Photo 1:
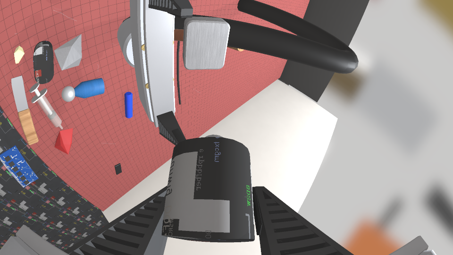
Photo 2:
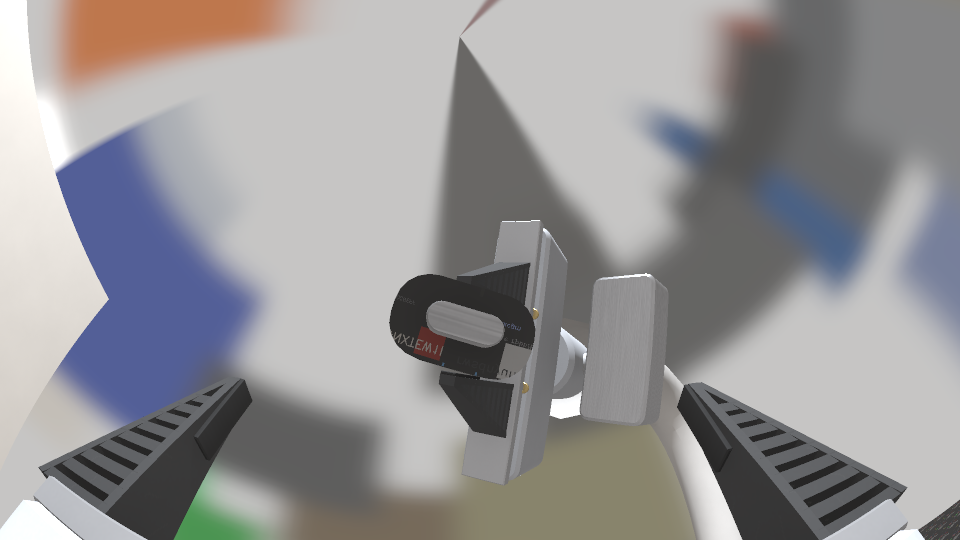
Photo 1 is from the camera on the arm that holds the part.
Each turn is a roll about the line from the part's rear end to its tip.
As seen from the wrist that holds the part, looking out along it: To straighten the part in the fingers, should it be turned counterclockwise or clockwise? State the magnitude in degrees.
6.7° clockwise
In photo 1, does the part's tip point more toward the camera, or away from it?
away
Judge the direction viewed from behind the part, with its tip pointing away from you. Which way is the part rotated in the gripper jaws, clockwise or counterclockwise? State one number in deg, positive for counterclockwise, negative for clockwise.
+6.7
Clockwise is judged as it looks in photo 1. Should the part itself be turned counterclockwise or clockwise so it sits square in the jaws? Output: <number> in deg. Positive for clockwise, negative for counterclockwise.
+6.7
